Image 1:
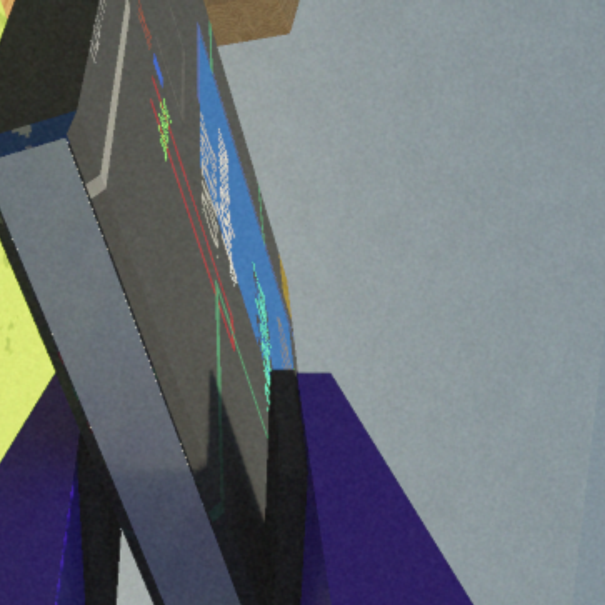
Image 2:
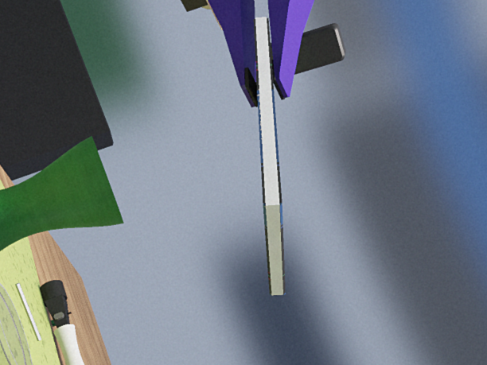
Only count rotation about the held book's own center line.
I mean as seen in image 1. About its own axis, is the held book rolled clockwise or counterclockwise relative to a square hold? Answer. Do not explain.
counterclockwise
